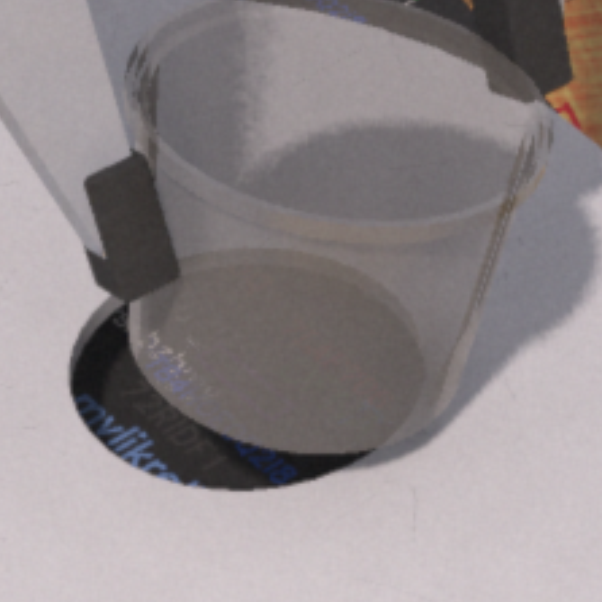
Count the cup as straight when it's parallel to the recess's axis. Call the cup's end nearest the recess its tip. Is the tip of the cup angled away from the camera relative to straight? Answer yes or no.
no
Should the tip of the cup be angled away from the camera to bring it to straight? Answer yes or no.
yes
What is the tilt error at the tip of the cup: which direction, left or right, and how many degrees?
Left, 10°
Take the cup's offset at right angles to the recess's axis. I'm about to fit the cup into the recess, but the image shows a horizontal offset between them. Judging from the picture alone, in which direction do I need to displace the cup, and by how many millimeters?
Left, 5.8 mm.
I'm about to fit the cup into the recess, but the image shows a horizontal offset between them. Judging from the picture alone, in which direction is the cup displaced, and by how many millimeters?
Right, 5.8 mm.
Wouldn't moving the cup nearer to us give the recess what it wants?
No
